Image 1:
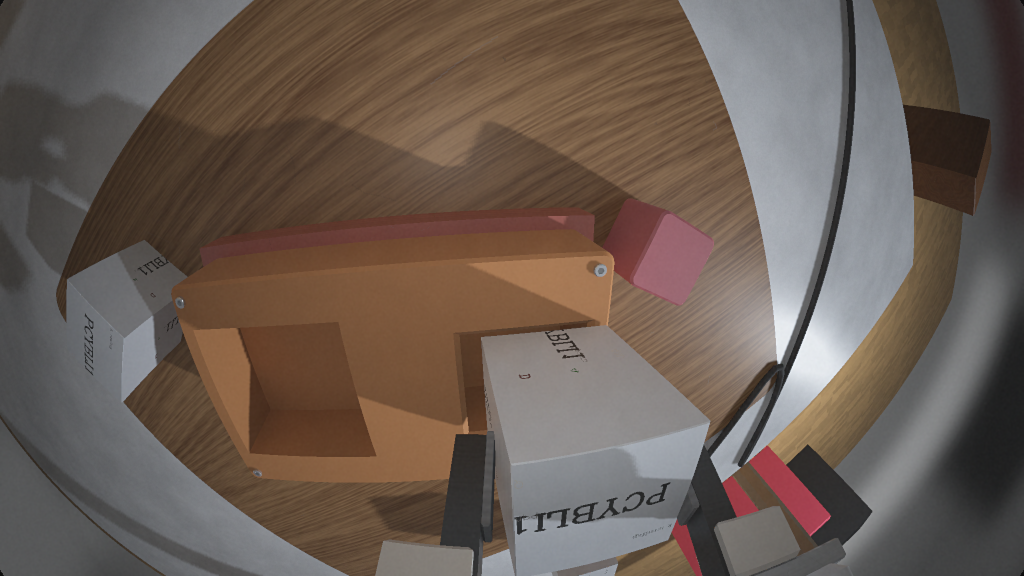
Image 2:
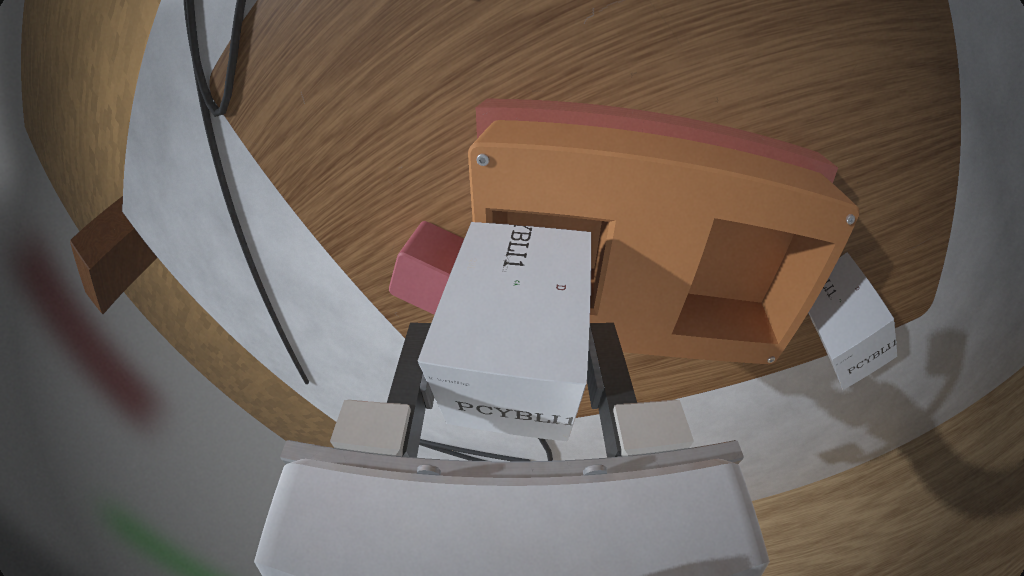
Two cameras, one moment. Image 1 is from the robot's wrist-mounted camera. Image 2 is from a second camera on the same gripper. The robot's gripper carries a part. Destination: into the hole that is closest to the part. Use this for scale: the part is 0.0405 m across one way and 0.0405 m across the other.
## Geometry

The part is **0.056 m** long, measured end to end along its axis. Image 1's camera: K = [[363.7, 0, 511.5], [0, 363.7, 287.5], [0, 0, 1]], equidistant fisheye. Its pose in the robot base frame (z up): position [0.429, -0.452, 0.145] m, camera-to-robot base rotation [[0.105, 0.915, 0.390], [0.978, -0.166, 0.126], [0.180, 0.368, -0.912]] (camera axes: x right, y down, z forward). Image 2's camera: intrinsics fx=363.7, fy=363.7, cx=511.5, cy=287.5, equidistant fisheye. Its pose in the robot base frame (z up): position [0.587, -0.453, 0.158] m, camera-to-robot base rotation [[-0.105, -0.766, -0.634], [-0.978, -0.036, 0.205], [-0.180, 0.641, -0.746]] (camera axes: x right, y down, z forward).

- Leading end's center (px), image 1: (545, 386)
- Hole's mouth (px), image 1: (526, 385)
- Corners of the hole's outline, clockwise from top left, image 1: (459, 337), (589, 325), (578, 420), (469, 435)
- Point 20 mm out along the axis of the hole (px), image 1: (540, 425)
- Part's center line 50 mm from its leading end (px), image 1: (599, 495)
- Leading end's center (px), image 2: (529, 269)
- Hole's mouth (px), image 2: (546, 266)
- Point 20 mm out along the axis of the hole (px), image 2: (540, 301)
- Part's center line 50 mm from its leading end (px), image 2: (506, 390)
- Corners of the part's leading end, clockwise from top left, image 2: (471, 221), (591, 231), (578, 309), (481, 299)
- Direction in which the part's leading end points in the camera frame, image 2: [0.16, -0.73, 0.67]
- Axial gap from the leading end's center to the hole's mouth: 3 mm
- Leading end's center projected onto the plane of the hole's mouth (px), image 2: (531, 265)
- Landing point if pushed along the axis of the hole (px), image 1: (543, 382)

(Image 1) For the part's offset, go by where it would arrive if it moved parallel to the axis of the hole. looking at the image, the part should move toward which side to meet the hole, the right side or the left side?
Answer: the left side

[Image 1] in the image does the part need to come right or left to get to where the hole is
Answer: left

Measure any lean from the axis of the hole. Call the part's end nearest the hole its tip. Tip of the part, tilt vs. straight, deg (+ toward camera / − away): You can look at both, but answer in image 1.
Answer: -6°

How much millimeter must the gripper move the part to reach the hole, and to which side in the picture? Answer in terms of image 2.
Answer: 6 mm to the right

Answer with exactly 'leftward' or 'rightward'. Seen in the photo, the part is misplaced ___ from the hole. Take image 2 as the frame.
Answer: leftward
